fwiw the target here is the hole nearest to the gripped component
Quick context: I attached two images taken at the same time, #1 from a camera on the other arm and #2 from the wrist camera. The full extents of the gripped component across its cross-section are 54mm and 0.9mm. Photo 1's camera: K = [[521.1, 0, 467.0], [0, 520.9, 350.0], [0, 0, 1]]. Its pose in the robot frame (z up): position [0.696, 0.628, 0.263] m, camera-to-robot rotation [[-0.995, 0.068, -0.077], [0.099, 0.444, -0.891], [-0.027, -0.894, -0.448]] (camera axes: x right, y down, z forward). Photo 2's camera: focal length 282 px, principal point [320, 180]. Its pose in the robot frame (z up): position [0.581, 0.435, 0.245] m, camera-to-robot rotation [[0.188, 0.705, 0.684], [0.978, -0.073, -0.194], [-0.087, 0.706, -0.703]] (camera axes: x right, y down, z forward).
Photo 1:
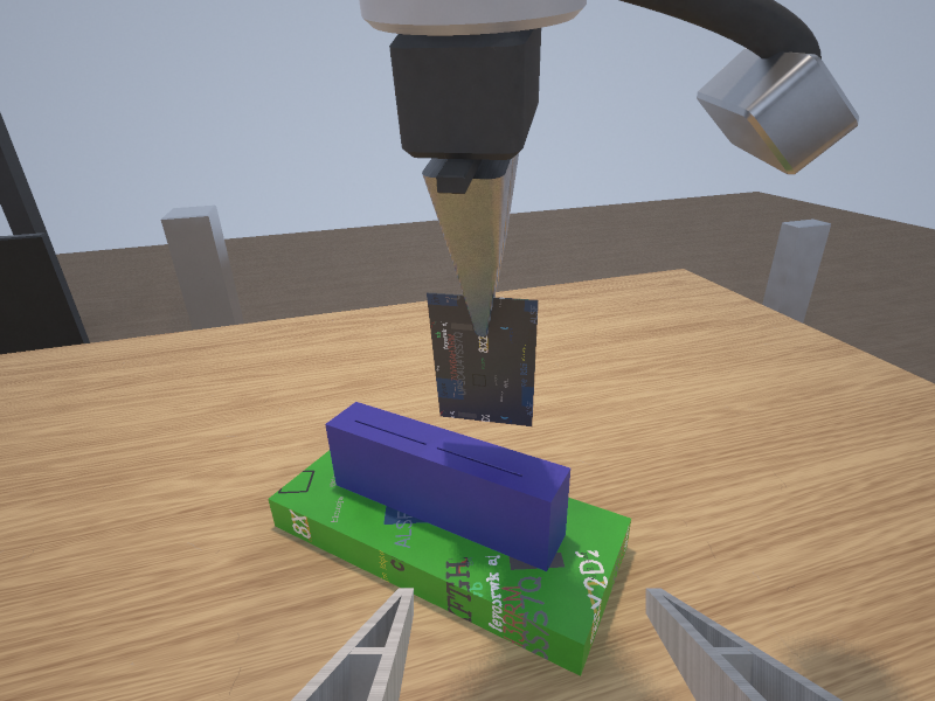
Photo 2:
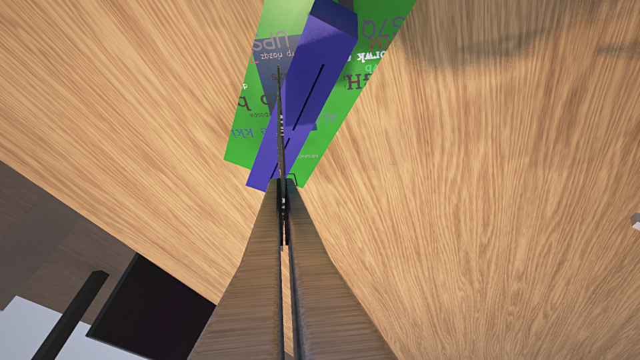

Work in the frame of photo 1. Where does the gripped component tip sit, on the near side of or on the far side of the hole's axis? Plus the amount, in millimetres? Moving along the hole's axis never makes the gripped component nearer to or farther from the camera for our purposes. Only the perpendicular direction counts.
far side, 15.7 mm
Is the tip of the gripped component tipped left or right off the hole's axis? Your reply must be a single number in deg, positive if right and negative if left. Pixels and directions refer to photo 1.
1
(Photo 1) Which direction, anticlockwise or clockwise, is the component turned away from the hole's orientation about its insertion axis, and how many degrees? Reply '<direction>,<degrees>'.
anticlockwise,18
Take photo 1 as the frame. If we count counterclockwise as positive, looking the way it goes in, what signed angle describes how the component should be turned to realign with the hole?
-18°
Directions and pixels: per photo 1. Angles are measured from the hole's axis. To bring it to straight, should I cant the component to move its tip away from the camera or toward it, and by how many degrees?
Tip toward the camera, 12°
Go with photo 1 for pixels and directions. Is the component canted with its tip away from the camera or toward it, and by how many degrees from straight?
Tip away from the camera, 12°
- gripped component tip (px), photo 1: [485, 421]
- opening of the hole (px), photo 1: [477, 461]
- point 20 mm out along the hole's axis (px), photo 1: [477, 432]
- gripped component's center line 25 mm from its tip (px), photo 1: [484, 389]
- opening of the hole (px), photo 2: [306, 100]
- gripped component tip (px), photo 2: [277, 107]
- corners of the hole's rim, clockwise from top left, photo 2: [321, 65], [323, 66], [294, 129], [292, 129]
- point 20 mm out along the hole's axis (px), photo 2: [302, 117]
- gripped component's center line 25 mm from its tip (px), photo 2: [279, 130]
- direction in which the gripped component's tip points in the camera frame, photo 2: [-0.13, -0.70, 0.70]
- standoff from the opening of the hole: 16.4 mm
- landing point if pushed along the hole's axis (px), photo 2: [282, 94]
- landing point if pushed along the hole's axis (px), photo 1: [485, 444]
